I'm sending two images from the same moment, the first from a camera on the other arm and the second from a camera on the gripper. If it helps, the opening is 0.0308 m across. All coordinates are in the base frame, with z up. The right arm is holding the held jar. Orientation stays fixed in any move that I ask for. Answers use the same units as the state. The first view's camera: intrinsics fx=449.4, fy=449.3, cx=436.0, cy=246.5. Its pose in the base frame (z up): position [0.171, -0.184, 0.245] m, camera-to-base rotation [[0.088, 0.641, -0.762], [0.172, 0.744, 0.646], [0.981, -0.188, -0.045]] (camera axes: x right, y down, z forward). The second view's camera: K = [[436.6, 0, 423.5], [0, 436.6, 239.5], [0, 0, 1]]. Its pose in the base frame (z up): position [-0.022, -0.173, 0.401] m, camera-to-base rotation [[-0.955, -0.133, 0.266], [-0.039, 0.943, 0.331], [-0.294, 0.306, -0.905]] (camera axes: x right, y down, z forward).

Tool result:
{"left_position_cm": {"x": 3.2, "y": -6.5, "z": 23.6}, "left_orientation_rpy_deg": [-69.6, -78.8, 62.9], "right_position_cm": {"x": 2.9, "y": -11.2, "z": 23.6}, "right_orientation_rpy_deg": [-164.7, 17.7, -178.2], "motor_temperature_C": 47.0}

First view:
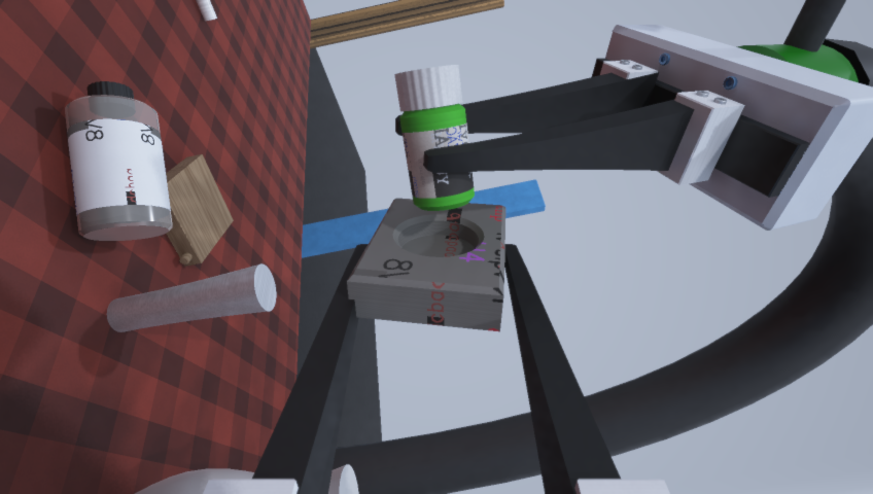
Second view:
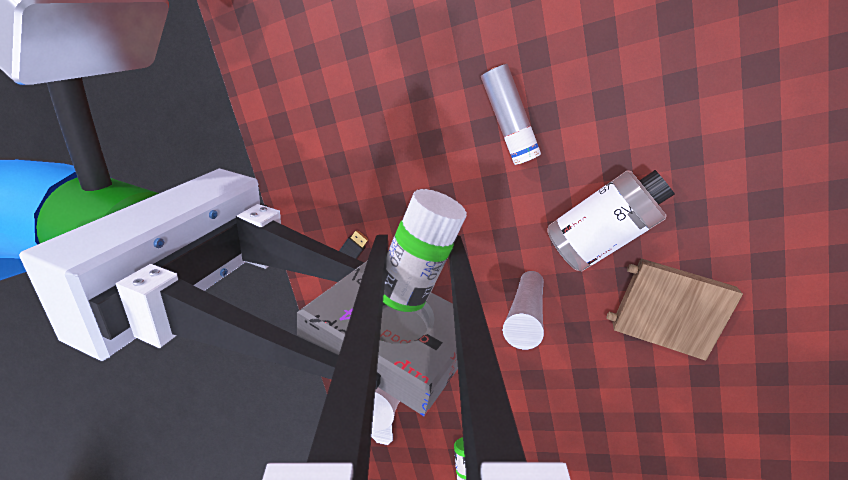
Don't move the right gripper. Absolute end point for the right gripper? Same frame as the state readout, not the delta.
{"x": 2.9, "y": -11.2, "z": 23.6}
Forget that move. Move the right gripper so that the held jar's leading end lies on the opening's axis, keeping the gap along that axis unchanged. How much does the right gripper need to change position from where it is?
{"x": 0.0, "y": -0.1, "z": -0.2}
